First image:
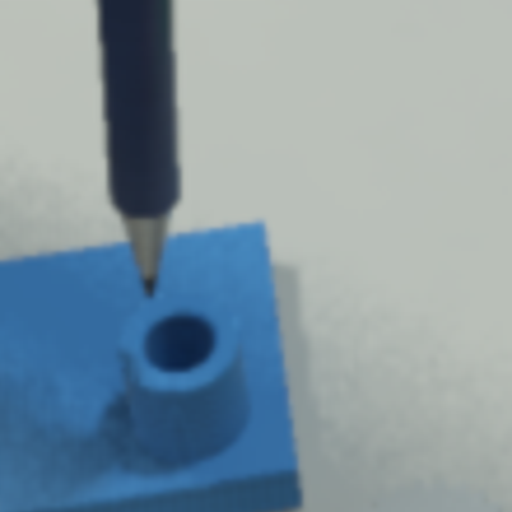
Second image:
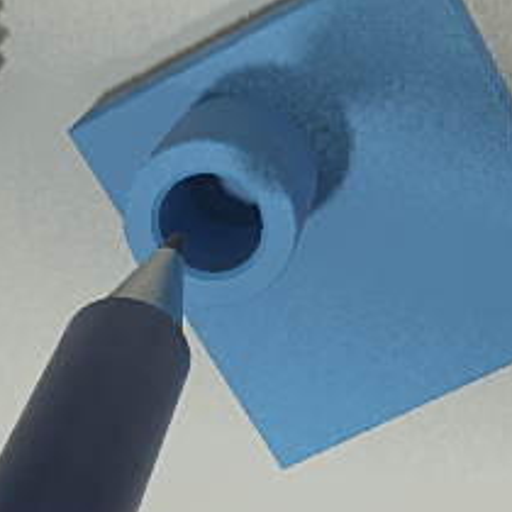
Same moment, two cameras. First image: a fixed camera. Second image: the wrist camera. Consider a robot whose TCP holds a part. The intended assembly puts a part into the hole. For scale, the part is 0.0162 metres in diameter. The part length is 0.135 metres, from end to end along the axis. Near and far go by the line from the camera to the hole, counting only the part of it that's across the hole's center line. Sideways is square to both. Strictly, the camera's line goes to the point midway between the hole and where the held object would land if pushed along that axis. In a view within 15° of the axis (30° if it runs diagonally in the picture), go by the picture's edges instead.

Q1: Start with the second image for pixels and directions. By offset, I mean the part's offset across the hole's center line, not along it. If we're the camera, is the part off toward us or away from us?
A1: toward us
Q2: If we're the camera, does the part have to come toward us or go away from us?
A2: away from us
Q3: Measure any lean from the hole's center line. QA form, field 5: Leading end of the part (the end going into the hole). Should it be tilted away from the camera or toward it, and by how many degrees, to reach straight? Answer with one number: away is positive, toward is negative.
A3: 8.0°
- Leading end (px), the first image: (150, 295)
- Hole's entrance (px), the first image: (178, 340)
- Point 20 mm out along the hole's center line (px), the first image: (168, 289)
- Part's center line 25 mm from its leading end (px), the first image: (146, 216)
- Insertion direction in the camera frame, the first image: [0.01, 0.71, 0.70]
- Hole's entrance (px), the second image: (209, 225)
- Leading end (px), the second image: (178, 236)
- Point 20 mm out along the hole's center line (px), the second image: (185, 267)
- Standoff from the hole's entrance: 26.8 mm
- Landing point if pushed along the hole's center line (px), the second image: (211, 183)
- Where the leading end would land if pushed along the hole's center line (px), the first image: (163, 363)
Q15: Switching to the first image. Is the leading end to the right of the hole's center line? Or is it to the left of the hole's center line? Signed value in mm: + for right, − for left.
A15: -4.5
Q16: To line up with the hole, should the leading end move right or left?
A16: Right
